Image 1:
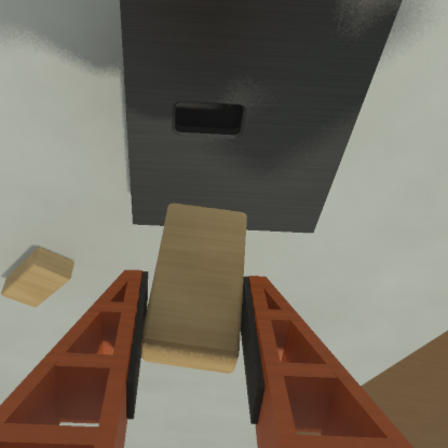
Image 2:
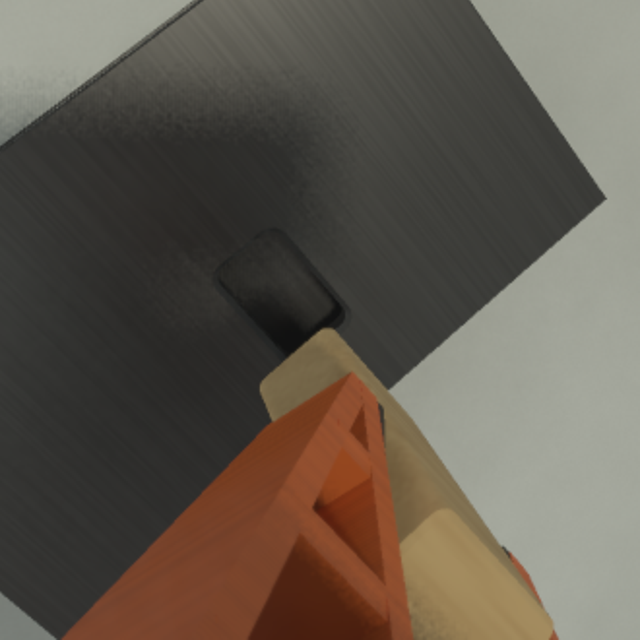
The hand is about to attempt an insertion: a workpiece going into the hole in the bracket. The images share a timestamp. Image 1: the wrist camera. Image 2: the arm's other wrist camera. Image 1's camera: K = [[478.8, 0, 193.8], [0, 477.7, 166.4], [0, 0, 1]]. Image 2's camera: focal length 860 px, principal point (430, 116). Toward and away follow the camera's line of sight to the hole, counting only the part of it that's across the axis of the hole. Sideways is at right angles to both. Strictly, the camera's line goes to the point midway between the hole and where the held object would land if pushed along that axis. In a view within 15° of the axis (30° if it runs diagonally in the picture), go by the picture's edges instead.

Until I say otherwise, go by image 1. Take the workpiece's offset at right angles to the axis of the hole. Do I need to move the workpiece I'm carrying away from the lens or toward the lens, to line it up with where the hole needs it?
I need to move it toward the lens.

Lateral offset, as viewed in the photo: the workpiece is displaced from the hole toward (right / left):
Left

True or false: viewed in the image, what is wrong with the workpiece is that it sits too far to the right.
False

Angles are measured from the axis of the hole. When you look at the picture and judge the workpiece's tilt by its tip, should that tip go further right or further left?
The tip should go further left.

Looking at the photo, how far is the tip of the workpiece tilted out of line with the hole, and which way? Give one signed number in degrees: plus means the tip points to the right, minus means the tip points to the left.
6°

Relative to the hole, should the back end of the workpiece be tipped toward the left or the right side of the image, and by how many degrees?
Toward the right side, 6 degrees
